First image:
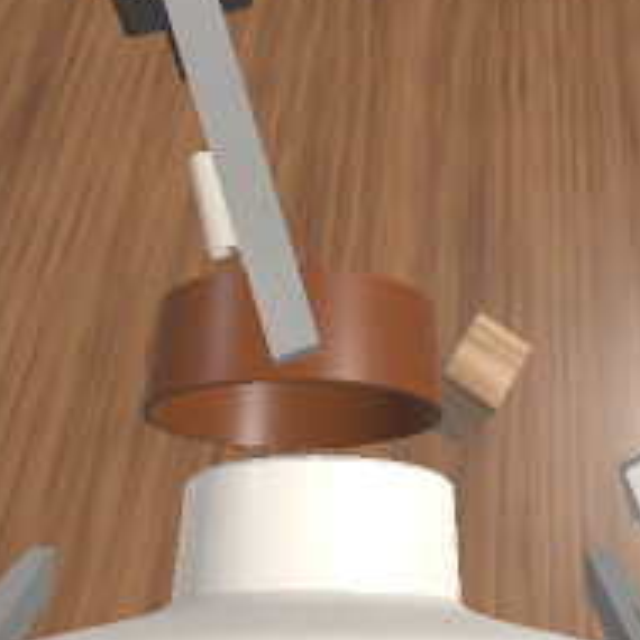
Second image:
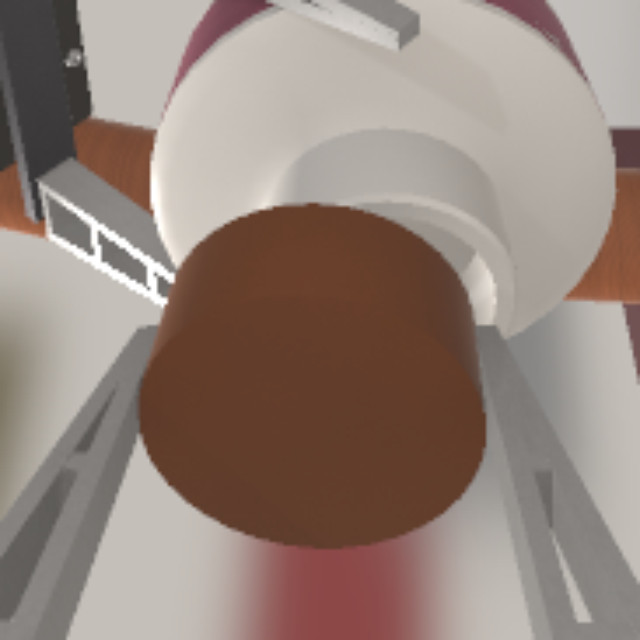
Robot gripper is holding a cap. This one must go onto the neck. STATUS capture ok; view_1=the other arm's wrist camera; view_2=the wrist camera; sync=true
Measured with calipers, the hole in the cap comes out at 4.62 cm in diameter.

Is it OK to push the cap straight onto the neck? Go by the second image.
No. Tilt the cap's back end 2.5° right, pivoting on its leading end. Move the cap 11 mm right and 4 mm away from the camera. Then slide it straight on.
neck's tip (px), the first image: [320, 485]
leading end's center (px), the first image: [294, 419]
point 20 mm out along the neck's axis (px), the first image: [323, 366]
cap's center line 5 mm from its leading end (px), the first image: [295, 388]
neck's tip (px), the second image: [387, 303]
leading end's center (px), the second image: [319, 326]
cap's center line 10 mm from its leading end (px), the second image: [314, 385]
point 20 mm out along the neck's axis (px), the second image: [393, 420]
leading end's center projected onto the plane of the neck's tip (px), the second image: [321, 285]
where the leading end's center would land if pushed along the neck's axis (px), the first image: [291, 471]
